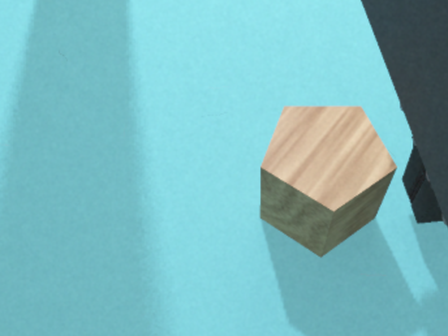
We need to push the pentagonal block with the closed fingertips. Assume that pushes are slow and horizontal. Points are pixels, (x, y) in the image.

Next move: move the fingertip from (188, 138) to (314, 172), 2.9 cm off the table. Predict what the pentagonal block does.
It slides, and turns counterclockwise by about 25° (seen from above).
